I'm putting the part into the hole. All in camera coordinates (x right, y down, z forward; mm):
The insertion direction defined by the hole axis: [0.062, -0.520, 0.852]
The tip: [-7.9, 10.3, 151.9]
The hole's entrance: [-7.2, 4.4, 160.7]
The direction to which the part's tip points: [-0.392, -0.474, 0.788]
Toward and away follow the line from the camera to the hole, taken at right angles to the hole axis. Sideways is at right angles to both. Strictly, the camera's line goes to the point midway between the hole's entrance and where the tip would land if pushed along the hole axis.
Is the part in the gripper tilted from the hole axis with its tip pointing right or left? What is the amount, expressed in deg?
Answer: 26° left
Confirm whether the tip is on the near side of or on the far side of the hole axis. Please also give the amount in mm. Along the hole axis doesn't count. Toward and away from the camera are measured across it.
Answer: 0.4 mm to the far side
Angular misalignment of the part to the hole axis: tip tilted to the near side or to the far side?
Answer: far side
